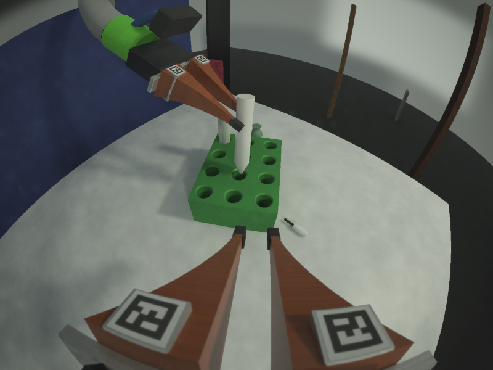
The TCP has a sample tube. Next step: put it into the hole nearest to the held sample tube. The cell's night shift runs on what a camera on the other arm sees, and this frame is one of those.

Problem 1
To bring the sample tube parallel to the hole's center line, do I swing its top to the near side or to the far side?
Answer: near side
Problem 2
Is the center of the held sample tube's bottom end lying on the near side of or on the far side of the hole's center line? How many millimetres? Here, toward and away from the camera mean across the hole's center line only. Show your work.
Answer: Leading end at (240, 172), hole at (238, 174)
Gap along the axis ≈ 1.7 mm
Pushed straight in, it lands at (240, 173)
Its miss has a component of 1.1 px to the far side
Scale that way ≈ 0.48 px/mm
Offset = 1.1 / 0.48 = 2.3 mm
Final answer: far side, 2.3 mm
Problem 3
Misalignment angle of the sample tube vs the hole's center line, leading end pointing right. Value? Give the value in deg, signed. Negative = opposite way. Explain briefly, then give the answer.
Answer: Leading end at (240, 172)
50 mm back along its center line: (242, 142)
If it were straight, that would be at (241, 144)
The difference has a component of 1.4 px right
At about 0.77 px/mm, that's 1.4 / 0.77 = 1.8 mm
Its top leans asin(1.8 / 50) = 2° that way, so its leading end points left
Final answer: -2
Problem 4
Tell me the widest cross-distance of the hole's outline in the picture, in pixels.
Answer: 15 px
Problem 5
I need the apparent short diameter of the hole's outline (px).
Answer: 10 px
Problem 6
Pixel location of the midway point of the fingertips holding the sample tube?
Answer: (246, 123)
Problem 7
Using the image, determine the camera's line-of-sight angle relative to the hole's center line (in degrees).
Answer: 45°
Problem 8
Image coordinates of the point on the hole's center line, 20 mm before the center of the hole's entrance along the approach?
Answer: (238, 164)
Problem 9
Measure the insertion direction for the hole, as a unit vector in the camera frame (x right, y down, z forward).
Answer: [-0.03, 0.67, 0.74]
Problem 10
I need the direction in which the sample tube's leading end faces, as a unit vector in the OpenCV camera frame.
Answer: [-0.07, 0.74, 0.67]
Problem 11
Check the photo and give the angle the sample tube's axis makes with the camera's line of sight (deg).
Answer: 51°
